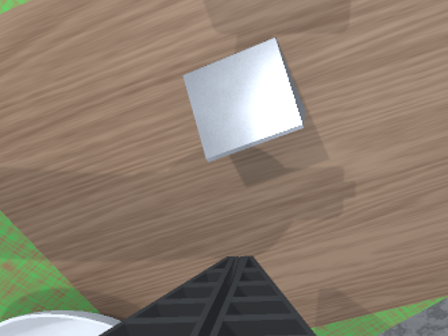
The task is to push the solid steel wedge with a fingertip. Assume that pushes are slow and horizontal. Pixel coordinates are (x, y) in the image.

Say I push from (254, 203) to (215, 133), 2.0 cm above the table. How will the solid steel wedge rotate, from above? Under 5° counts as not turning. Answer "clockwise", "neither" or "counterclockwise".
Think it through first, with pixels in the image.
In the image, it goes mostly up.
The center of mass is at (248, 107). Projected to the push's height, it's at (244, 112).
The push's line passes left of the center of mass.
Pushing up, left of the center of mass, turns it clockwise.
Answer: clockwise
